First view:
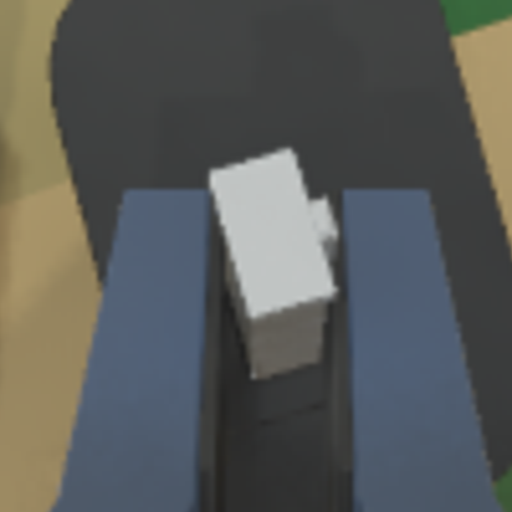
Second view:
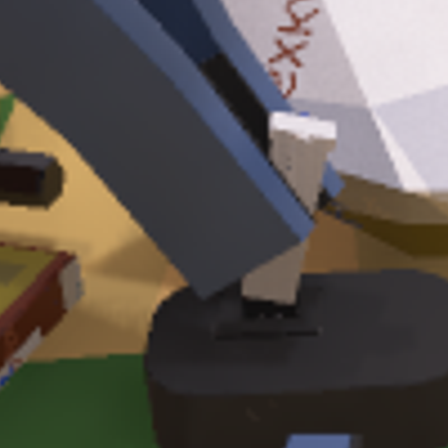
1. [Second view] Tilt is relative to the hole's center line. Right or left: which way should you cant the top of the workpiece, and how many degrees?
Left, 15 degrees
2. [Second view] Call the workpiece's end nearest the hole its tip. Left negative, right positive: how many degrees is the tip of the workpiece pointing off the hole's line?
-15°
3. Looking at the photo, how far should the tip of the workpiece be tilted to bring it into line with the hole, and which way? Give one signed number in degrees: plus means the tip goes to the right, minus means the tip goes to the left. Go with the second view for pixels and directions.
15°
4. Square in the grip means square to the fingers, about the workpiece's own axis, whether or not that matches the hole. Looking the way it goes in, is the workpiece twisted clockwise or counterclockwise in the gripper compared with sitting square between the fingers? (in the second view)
It's twisted counterclockwise in the gripper.
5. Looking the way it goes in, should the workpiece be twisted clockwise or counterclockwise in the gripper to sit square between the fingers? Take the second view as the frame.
It should be twisted clockwise in the gripper.
